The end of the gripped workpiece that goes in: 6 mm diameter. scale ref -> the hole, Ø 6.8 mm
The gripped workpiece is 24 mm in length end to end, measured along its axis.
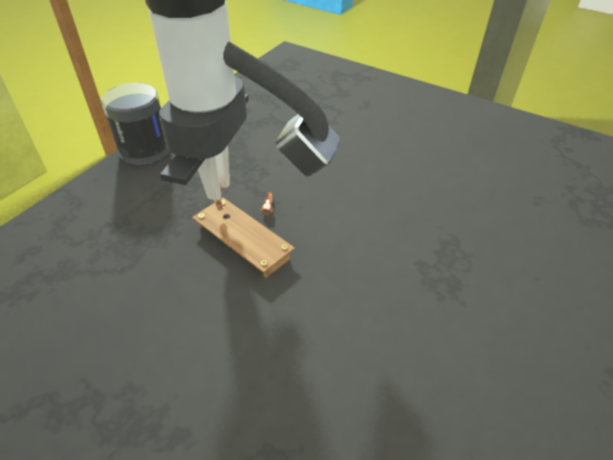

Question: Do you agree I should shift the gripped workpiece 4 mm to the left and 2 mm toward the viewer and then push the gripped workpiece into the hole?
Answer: Not yet. That move goes the wrong way. Tilt the gripped workpiece's rear end 5 deg to the right and 12 deg toward the viewer, pivoting on its lower end. Shift the gripped workpiece 4 mm to the right and 2 mm toward the viewer. Then slide it straight in.
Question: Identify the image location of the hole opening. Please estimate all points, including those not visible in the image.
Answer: (226, 216)
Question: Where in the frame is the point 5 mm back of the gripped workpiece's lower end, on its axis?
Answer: (219, 204)
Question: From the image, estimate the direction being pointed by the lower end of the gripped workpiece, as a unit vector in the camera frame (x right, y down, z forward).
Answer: [0.12, 0.81, 0.57]
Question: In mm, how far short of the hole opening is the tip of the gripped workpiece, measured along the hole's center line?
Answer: 8 mm
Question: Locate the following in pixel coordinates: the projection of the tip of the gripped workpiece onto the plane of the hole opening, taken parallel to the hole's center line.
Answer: (221, 215)
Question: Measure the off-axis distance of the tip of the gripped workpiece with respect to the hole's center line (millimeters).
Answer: 4 mm
